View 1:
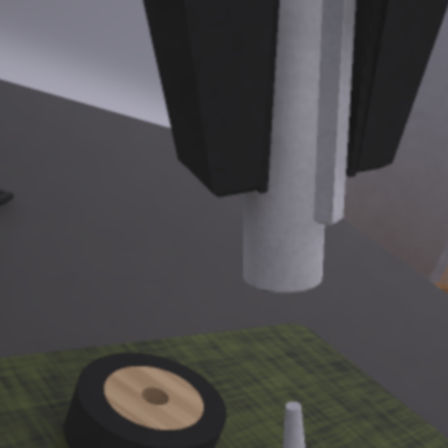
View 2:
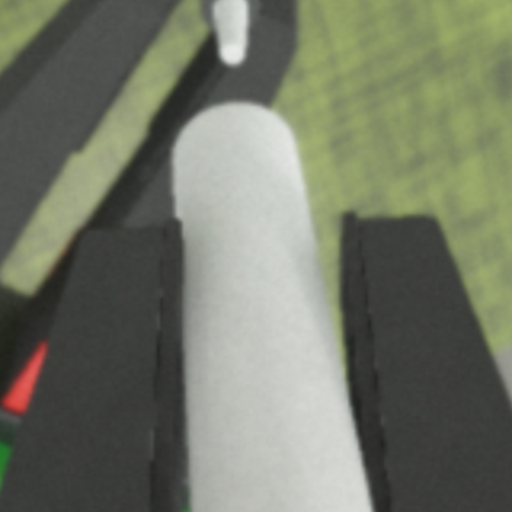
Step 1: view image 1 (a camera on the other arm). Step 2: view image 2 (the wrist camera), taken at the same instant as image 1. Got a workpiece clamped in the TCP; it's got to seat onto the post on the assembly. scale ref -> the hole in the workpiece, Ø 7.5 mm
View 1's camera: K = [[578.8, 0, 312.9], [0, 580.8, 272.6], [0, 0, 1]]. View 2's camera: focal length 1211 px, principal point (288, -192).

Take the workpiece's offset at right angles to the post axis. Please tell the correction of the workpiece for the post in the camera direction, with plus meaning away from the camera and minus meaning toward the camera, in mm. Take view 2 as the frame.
+1.4 mm
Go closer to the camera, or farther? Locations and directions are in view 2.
Farther.
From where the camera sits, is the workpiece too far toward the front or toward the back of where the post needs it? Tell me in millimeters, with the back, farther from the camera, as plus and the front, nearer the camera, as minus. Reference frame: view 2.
-1.4 mm
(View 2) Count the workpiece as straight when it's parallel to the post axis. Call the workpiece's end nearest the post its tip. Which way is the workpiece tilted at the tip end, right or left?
Left
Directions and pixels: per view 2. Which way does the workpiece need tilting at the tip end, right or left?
Right
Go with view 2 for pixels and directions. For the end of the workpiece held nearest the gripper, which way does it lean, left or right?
right
